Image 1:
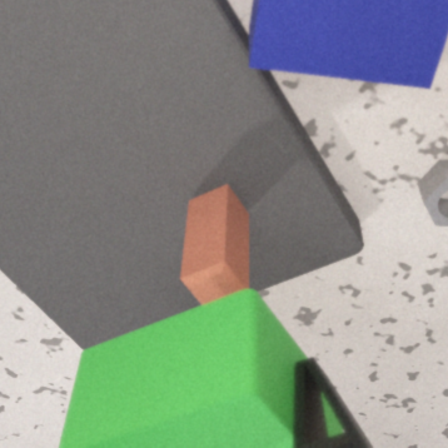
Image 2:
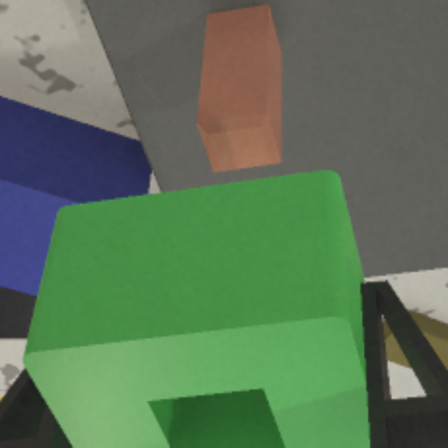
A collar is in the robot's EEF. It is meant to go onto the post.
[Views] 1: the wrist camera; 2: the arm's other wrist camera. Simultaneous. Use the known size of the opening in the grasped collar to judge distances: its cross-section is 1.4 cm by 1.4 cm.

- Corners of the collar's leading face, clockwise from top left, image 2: x=53, y=205, x=337, y=166, x=380, y=342, x=134, y=370
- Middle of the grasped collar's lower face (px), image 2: x=226, y=278
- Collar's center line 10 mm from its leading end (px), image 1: x=211, y=423
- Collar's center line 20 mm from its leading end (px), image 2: x=219, y=417
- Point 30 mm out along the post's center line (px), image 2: x=232, y=316
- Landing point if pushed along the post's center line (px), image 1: x=218, y=287
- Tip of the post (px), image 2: x=239, y=149
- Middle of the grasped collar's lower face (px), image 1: x=213, y=377
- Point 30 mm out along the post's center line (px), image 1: x=208, y=410
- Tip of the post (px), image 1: x=214, y=290
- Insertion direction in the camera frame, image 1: [0.01, -0.57, 0.82]
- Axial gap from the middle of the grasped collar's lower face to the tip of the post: 23 mm
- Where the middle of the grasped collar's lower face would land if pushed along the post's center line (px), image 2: x=233, y=152

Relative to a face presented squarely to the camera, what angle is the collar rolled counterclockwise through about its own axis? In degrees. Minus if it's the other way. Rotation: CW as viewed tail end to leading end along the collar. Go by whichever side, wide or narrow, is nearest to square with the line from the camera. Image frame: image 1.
+32

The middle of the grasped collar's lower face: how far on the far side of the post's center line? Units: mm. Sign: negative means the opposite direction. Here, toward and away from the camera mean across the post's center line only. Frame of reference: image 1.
-1

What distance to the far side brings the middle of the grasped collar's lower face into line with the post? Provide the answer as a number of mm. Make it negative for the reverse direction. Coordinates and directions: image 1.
+1

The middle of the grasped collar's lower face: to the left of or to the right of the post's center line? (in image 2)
Left

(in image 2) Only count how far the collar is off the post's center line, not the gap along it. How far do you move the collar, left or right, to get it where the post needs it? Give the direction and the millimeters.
1 mm right
